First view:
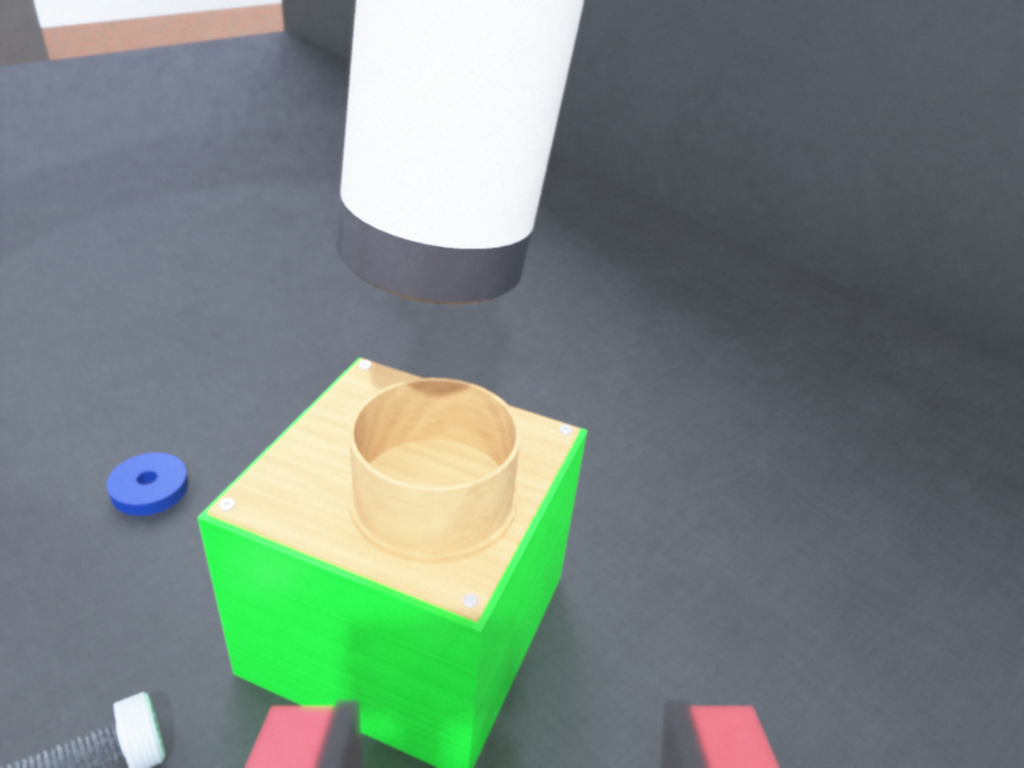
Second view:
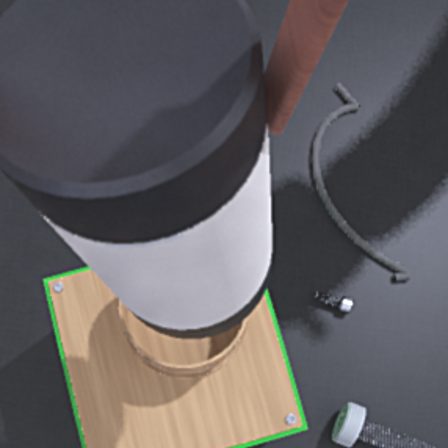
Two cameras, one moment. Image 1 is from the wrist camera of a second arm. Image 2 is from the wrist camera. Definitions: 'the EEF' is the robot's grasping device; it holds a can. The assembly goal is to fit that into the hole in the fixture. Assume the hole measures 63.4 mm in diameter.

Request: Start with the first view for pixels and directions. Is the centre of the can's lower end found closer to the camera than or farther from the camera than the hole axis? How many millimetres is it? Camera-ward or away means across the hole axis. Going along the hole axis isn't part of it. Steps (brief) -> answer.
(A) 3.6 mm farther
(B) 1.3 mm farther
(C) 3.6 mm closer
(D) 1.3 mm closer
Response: Bottom at (430, 261), hole at (435, 429)
Gap along the axis ≈ 76.1 mm
Pushed straight in, it lands at (426, 435)
Its miss has a component of 6.0 px closer to the camera
Scale that way ≈ 1.69 px/mm
Offset = 6.0 / 1.69 = 3.6 mm
Answer: C

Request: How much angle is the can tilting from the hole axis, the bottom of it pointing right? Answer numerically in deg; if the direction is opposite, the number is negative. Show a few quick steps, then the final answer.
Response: Bottom at (430, 261)
50 mm back along its center line: (453, 109)
If it were straight, that would be at (433, 110)
The difference has a component of 20.3 px right
At about 3.42 px/mm, that's 20.3 / 3.42 = 5.9 mm
Its back end leans asin(5.9 / 50) = 7° that way, so its bottom points left
Answer: -7

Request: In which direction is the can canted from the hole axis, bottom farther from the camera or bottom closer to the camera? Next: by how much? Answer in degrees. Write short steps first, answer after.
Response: If it were straight, the can would be seen about 61° from end-on
It's seen about 65° from end-on
Its back end leans 65 - 61 = 4° farther from the camera, so its bottom points closer to the camera
Answer: closer, 4 degrees

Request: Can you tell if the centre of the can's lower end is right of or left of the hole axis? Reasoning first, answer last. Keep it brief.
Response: Bottom at (430, 261), hole at (435, 429)
Gap along the axis ≈ 76.1 mm
Pushed straight in, it lands at (426, 435)
Its miss has a component of 8.7 px left
Scale that way ≈ 2.58 px/mm
Offset = 8.7 / 2.58 = 3.4 mm
Answer: left
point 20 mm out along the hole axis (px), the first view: (437, 389)
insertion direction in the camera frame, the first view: [-0.08, 0.79, 0.61]
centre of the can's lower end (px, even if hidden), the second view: (193, 263)
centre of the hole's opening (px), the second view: (183, 302)
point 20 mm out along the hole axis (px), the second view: (183, 294)
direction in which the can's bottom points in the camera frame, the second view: [0.24, 0.30, 0.92]
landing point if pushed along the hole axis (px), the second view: (193, 303)

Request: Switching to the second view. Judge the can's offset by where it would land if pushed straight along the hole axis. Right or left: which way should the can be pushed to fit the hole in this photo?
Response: It should be pushed to the left.

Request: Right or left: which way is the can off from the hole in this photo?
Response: It's off to the right.
